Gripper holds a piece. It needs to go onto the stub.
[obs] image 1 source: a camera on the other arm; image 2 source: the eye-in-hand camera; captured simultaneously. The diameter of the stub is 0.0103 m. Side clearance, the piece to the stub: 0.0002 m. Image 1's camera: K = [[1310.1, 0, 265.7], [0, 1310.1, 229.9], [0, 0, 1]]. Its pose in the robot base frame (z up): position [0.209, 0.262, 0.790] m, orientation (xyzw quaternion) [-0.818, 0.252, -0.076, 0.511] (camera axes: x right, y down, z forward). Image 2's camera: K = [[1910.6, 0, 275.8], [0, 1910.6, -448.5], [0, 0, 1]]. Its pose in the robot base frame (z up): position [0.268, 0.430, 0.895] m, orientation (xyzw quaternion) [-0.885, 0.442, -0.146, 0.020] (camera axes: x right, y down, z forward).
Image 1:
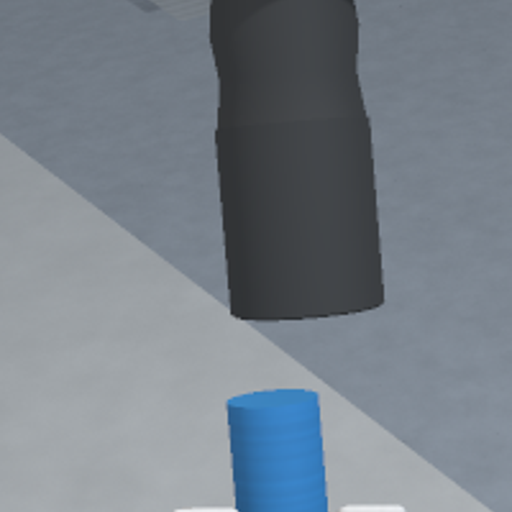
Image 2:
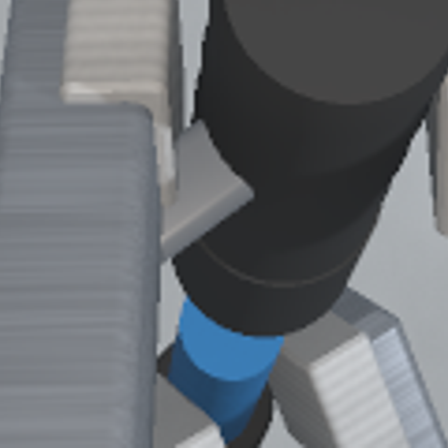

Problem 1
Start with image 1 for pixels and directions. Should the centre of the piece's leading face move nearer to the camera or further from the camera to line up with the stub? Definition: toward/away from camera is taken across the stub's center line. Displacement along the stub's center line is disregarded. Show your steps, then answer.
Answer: Leading end at x=307, y=309, stub at x=272, y=398
Gap along the axis ≈ 9.1 mm
Pushed straight on, it lands at x=314, y=388
Its miss has a component of 6.1 px further from the camera
Scale that way ≈ 1.62 px/mm
Offset = 6.1 / 1.62 = 3.8 mm
Answer: nearer
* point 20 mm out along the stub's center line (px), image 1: x=256, y=219
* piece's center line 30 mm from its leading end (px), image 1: x=285, y=44
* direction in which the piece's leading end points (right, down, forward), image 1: [0.09, 0.99, 0.06]
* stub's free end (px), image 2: x=232, y=323
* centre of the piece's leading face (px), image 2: x=262, y=239
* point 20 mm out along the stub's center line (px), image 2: x=247, y=276
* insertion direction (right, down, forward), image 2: [-0.08, 0.54, 0.84]
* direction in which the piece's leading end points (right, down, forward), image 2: [-0.08, 0.54, 0.84]
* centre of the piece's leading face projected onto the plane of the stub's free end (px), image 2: x=255, y=261
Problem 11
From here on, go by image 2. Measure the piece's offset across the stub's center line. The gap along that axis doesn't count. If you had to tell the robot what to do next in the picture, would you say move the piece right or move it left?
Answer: I'd say move it left.
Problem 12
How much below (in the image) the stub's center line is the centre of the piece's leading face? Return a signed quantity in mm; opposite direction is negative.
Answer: -5.7
